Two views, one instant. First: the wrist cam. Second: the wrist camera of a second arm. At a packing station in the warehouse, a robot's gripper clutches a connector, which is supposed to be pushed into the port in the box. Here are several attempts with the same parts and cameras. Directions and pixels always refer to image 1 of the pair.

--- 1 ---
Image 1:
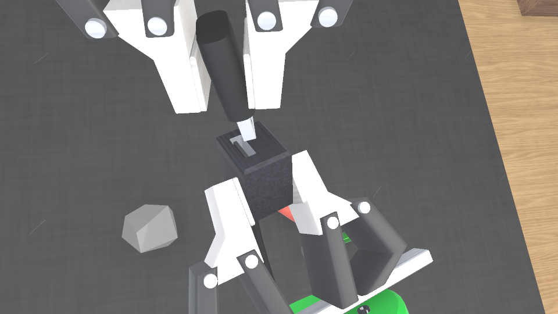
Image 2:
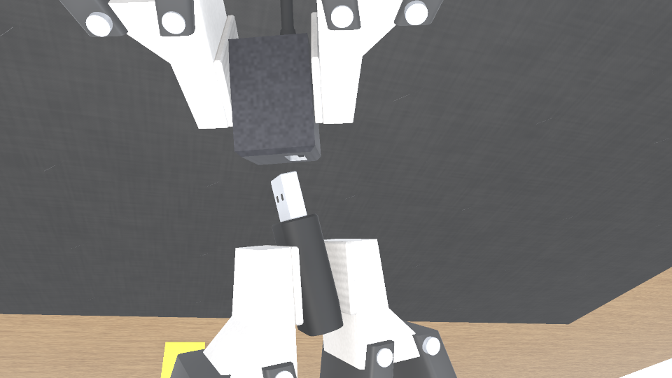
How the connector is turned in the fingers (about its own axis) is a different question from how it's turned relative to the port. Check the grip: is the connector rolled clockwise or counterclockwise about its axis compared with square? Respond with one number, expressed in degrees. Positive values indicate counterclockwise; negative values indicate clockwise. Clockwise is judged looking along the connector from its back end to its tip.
6

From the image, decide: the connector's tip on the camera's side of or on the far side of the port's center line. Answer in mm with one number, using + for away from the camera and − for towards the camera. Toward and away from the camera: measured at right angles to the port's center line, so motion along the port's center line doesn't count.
4

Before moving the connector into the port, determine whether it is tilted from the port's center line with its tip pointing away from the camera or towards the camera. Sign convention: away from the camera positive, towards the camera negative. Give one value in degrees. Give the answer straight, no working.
4

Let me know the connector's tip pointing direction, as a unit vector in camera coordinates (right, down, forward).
[0.19, 0.64, 0.74]

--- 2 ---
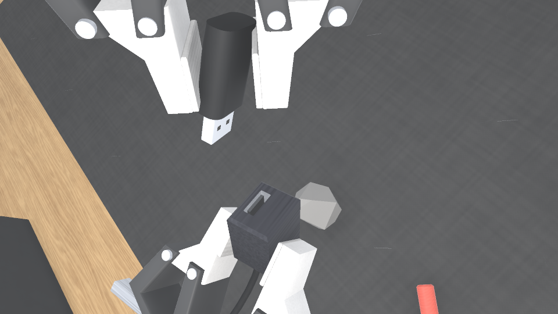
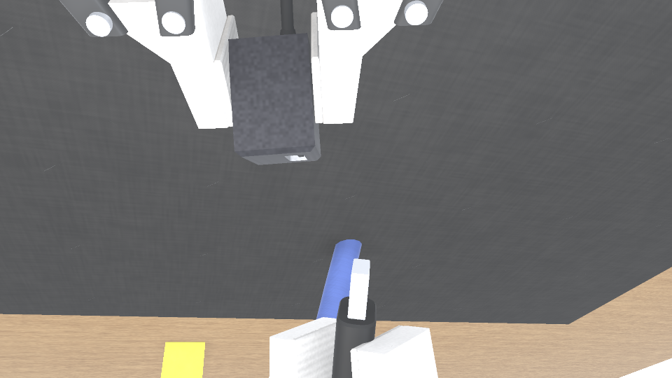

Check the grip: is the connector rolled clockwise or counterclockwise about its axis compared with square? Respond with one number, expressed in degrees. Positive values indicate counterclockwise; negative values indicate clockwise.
-31

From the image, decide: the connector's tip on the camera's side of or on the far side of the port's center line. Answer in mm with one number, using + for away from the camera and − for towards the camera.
10

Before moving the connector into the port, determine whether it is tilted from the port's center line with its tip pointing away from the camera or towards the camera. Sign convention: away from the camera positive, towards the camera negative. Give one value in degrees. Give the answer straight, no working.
-3

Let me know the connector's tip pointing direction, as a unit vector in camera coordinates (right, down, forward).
[-0.21, 0.76, 0.61]

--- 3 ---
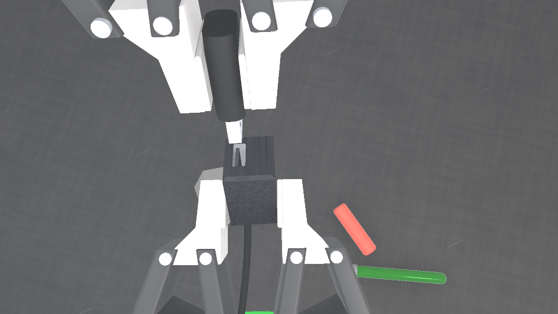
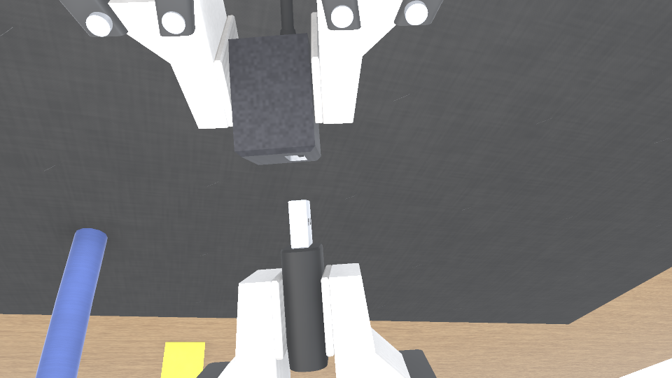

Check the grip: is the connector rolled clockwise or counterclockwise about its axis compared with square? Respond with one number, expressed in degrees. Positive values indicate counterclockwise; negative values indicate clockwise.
0

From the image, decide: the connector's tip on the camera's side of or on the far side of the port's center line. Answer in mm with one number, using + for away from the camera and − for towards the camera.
0

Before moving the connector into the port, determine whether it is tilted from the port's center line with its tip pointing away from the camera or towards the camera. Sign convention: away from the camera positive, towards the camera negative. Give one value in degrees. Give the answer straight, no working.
0

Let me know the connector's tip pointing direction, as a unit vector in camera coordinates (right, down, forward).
[0.03, 0.71, 0.70]

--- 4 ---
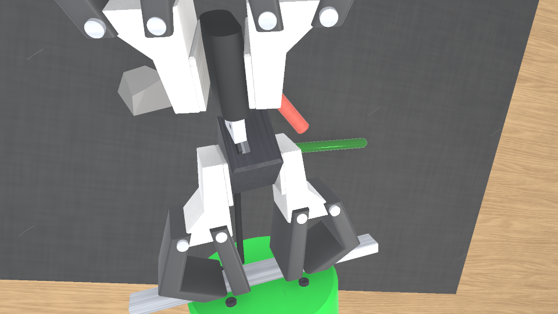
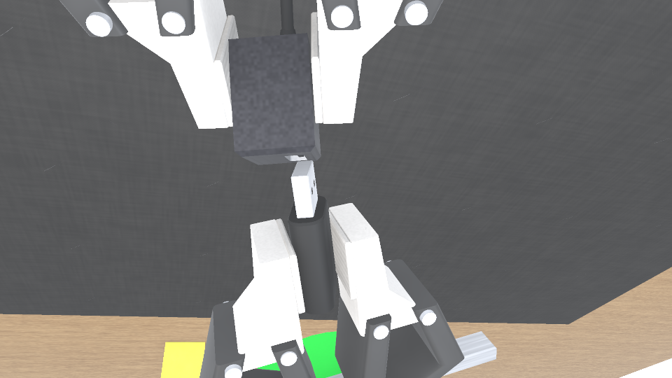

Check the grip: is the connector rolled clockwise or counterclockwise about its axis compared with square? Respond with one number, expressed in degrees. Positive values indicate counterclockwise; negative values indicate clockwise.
20

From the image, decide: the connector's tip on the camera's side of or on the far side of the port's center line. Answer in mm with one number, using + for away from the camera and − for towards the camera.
1

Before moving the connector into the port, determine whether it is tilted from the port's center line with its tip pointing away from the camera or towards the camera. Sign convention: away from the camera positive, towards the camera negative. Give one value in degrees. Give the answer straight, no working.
-24

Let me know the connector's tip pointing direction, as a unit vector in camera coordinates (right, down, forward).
[0.03, 0.71, 0.70]

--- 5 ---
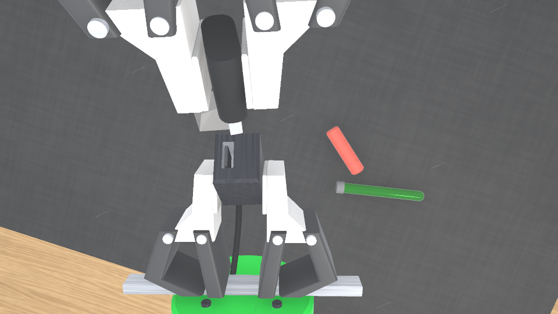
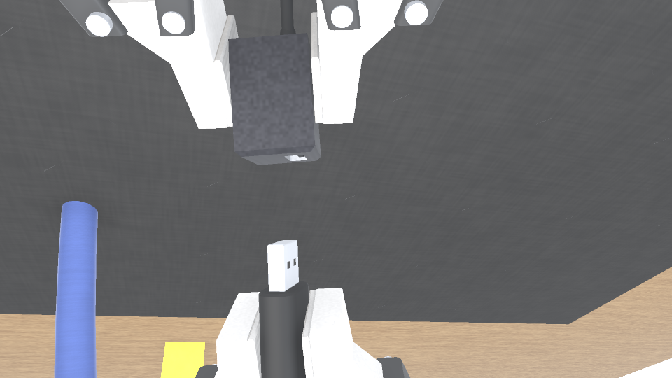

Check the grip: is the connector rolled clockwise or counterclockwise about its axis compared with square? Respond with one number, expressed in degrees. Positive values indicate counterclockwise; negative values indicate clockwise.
10

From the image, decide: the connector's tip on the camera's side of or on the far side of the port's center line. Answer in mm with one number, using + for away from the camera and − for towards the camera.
1

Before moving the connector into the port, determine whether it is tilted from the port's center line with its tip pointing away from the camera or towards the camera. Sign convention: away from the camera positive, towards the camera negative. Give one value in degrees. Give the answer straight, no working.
-1

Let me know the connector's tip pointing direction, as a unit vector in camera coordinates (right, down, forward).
[-0.01, 0.47, 0.88]

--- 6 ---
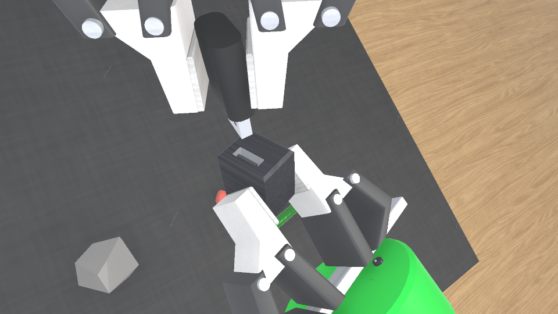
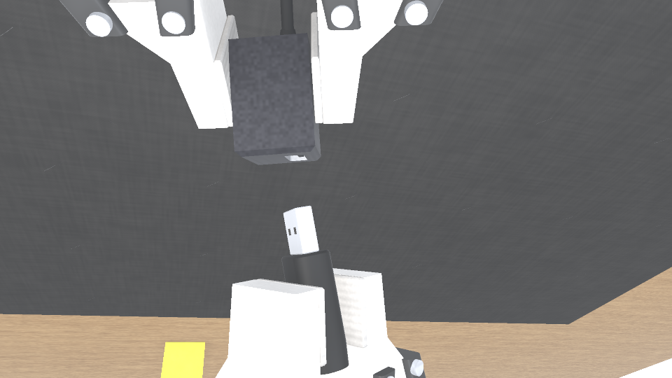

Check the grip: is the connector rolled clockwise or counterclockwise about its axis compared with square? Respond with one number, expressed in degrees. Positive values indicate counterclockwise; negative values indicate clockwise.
27

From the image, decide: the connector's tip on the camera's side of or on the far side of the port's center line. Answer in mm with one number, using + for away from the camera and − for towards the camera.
3

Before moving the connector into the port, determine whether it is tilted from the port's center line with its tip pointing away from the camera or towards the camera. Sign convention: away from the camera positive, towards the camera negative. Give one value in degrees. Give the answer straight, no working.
6

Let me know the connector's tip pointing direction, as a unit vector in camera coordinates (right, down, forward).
[0.07, 0.59, 0.81]
